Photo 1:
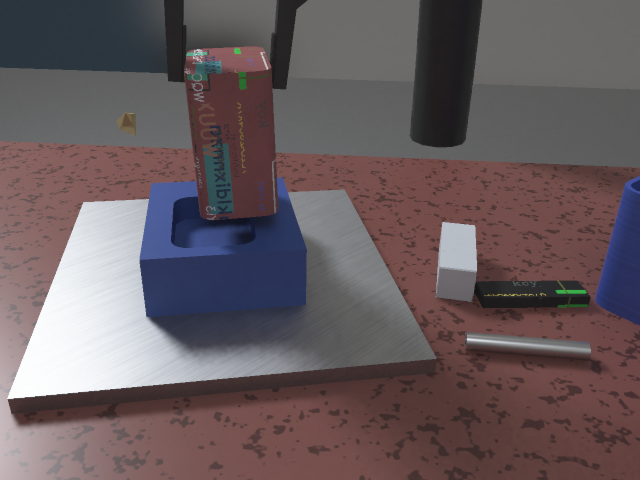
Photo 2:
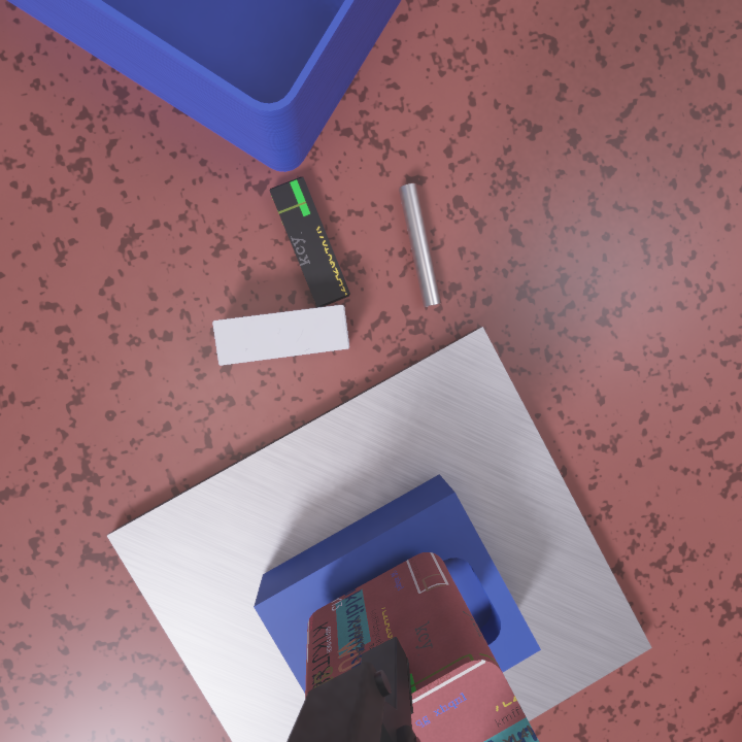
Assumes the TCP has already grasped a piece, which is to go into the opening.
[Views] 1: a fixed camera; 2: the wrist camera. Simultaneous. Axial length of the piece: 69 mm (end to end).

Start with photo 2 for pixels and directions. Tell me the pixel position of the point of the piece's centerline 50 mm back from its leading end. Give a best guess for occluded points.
(412, 713)
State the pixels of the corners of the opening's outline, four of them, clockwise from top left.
(331, 625), (462, 549), (508, 633), (380, 708)
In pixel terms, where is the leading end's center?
(390, 623)
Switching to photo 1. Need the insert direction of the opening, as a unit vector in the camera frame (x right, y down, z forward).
[-0.02, 0.89, 0.46]
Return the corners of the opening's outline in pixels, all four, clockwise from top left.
(173, 197), (247, 194), (257, 243), (170, 249)
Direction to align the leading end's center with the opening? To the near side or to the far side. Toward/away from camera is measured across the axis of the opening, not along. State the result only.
Near side
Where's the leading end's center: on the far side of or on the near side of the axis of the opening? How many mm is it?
Far side, 8 mm
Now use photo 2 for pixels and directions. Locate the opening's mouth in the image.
(421, 629)
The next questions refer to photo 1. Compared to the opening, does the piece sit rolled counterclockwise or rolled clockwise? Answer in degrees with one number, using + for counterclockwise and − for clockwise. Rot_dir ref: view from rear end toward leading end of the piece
-1
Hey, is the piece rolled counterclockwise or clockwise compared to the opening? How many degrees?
Clockwise, 1 deg
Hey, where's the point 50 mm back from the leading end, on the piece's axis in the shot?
(229, 99)
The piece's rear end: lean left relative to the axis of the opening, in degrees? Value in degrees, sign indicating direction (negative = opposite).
2
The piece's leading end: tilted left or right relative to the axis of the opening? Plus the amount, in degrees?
Right, 2 deg
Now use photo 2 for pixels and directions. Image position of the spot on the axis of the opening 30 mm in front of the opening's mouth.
(435, 673)
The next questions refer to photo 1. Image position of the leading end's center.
(237, 194)
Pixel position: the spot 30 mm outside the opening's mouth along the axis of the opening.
(209, 163)
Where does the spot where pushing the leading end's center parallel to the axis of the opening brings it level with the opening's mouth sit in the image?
(238, 211)
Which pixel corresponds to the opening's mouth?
(212, 219)
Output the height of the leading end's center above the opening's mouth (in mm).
10 mm
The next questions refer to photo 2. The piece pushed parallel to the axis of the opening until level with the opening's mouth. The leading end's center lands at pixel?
(388, 611)
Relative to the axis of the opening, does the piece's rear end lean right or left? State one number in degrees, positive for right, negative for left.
0
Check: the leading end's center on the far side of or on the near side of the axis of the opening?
Near side
